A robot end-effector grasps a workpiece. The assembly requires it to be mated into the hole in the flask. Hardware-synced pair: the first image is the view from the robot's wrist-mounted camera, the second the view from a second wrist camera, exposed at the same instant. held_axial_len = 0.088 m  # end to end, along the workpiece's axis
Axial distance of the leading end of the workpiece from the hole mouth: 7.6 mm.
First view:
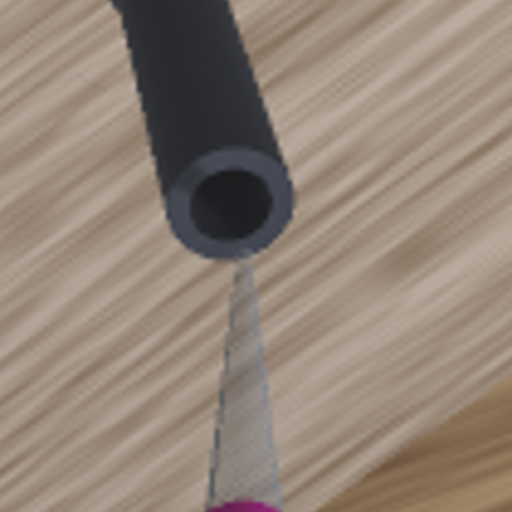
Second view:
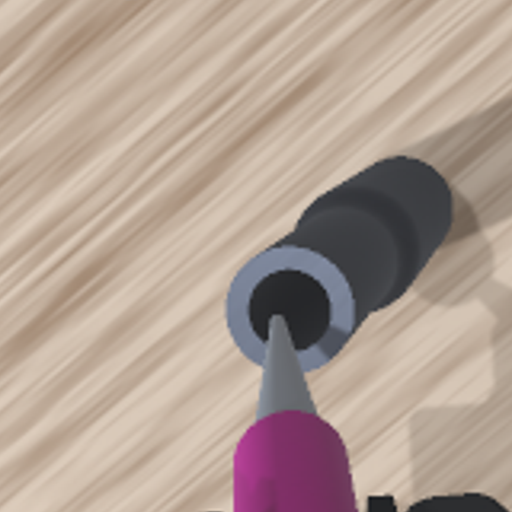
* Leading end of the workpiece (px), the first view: (244, 254)
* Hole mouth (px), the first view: (230, 205)
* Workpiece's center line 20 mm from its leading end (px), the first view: (244, 377)
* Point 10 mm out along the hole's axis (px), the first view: (249, 268)
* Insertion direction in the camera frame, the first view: [-0.16, -0.39, 0.91]
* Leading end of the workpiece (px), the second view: (277, 320)
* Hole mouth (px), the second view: (289, 310)
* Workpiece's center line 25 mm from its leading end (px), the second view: (284, 398)
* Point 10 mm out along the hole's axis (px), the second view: (272, 326)
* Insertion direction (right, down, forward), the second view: [0.05, -0.13, 0.99]
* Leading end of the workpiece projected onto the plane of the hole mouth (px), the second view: (290, 308)
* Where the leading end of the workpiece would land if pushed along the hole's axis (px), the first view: (230, 207)
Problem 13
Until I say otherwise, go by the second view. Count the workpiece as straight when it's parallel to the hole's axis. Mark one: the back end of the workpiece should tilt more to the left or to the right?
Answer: left
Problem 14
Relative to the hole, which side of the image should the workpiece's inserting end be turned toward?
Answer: Right
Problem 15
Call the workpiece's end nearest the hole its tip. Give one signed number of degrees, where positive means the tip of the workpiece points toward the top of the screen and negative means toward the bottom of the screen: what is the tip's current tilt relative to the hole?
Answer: 6
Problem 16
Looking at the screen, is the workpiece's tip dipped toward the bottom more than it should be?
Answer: No
